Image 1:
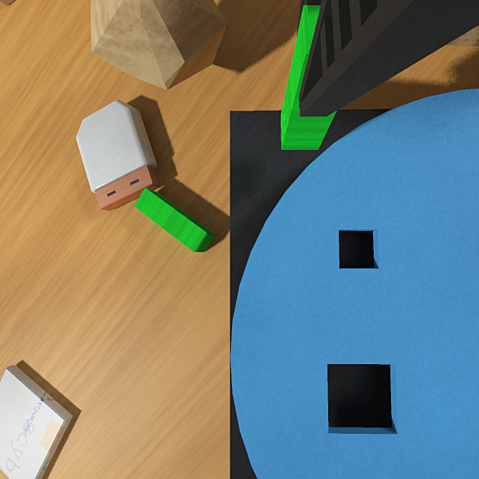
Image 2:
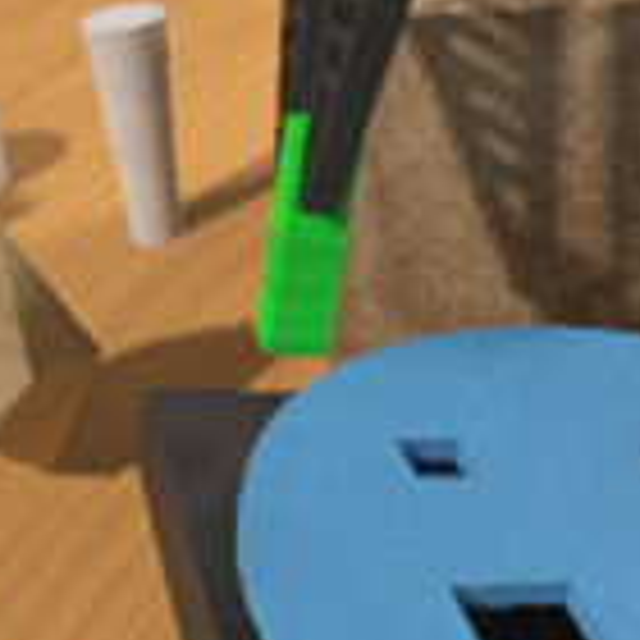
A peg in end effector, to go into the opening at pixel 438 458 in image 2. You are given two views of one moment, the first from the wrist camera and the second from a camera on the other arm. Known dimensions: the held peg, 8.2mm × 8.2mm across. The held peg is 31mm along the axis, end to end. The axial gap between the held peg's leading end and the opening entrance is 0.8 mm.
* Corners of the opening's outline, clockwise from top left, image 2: [395, 439], [460, 439], [483, 477], [416, 478]
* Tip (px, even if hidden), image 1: [298, 133]
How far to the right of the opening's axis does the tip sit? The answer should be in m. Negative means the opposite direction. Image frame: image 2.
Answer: -0.0217
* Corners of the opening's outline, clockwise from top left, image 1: [338, 229], [377, 229], [378, 268], [339, 268]
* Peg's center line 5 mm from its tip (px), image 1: [302, 122]
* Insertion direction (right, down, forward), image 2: [-0.21, 0.87, 0.45]
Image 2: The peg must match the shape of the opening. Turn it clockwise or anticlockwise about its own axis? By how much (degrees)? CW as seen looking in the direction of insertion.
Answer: 0 deg
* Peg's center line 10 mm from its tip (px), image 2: [300, 275]
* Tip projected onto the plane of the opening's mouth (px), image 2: [287, 351]
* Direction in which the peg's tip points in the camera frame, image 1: [0.00, 0.21, 0.98]
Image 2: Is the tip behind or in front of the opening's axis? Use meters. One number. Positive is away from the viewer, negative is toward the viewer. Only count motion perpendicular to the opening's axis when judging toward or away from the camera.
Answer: 0.0196
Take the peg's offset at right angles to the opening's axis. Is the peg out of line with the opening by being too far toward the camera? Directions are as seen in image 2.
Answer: No
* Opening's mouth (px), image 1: [358, 249]
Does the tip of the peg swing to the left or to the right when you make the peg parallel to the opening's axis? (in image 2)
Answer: Left
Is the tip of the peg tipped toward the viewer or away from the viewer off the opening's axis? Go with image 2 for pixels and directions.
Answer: Toward
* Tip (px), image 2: [288, 346]
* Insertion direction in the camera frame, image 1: [0.03, 0.06, 1.00]
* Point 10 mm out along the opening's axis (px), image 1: [374, 247]
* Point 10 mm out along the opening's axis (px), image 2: [456, 387]
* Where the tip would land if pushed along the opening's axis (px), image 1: [298, 135]
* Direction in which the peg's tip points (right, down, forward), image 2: [-0.19, 0.93, 0.31]
